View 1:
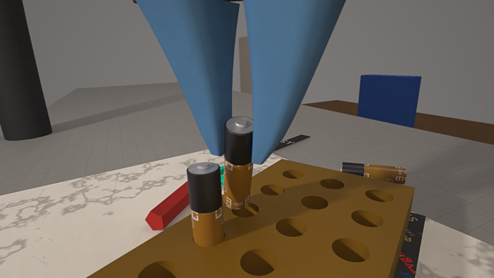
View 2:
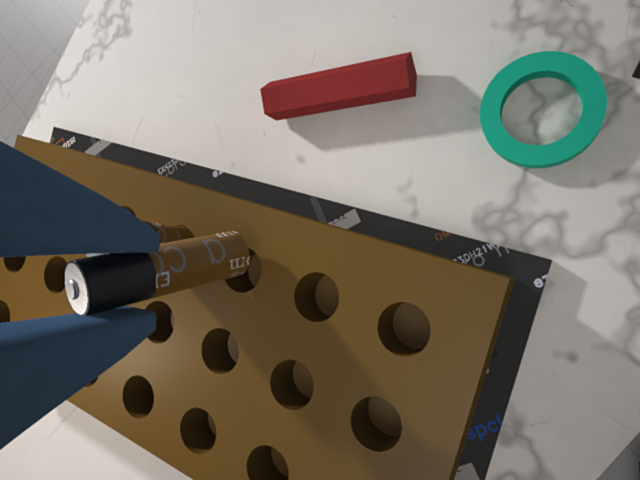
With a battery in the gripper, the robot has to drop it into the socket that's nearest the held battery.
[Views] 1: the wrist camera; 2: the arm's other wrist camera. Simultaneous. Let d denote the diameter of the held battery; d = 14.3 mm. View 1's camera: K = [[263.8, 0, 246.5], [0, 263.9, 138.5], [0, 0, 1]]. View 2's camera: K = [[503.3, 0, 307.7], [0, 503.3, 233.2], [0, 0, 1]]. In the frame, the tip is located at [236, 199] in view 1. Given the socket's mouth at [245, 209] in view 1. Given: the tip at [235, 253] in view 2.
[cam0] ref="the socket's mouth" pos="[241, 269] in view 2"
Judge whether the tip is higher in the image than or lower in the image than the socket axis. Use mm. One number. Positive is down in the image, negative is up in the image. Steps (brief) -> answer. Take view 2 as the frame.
Tip at [235, 253], socket at [241, 269]
Gap along the axis ≈ 5.0 mm
Pushed straight in, it lands at [244, 253]
Its miss has a component of 16.2 px up in the image
Scale that way ≈ 3.08 px/mm
Offset = 16.2 / 3.08 = 5.3 mm
=> -5.3
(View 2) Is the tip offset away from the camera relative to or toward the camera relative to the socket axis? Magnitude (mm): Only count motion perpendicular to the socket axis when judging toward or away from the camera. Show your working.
View 2: tip at [235, 253], socket at [241, 269]
View 1: tip at [236, 199], socket at [245, 209]
Let g be the gap along the axis, d the offset away from view 2's camera, and s the offset downward in view 2
s ≈ -5.2 mm
In view 2 it looks 2.1 mm out along the axis: 0.55 g + 0.84 d + 0.02 s = 2.1
In view 1 it looks 5.6 mm out along the axis: 0.85 g - 0.48 d - 0.21 s = 5.6
Solving: g = 5.0 mm, d = -0.6 mm
=> 0.6 mm toward
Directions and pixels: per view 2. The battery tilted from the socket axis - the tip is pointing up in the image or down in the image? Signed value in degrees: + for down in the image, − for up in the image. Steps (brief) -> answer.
Tip at [235, 253]
50 mm back along its center line: [75, 288]
If it were straight, that would be at [111, 244]
The difference has a component of 46.5 px down in the image
At about 4.24 px/mm, that's 46.5 / 4.24 = 11.0 mm
Its tail end leans asin(11.0 / 50) = 13° that way, so its tip points up in the image
=> -13
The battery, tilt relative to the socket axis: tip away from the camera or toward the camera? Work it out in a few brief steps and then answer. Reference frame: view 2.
If it were straight, the battery would be seen about 34° from end-on
It's seen about 53° from end-on
Its tail end leans 53 - 34 = 19° away from the camera, so its tip points toward the camera
=> Toward
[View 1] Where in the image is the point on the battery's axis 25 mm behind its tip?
[238, 166]
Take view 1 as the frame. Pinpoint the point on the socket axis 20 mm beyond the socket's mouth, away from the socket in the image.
[244, 175]
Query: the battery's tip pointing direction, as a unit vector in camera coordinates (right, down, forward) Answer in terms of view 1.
[-0.06, 0.79, 0.61]
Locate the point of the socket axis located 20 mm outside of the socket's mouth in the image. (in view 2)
[203, 269]
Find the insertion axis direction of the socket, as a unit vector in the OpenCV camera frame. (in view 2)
[0.43, 0.07, 0.90]
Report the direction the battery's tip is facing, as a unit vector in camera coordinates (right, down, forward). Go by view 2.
[0.68, -0.15, 0.72]
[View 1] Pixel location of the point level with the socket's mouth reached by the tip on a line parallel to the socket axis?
[237, 207]
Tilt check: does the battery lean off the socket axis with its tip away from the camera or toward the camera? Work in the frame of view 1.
Away
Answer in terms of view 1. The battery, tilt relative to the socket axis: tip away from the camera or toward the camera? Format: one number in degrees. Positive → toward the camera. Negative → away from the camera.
-21
